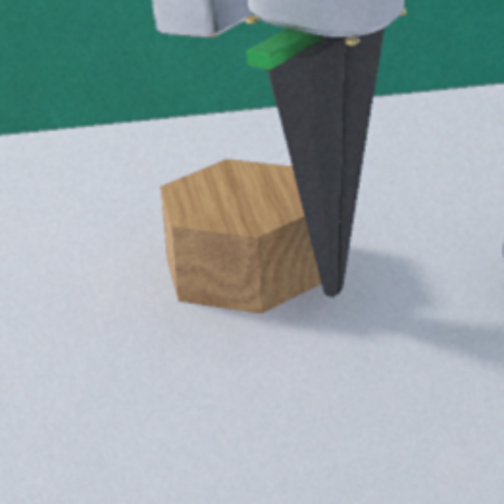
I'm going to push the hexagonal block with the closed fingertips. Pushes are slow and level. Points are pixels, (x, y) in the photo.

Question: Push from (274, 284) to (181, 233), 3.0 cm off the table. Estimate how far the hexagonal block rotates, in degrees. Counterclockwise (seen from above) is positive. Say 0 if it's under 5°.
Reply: -19
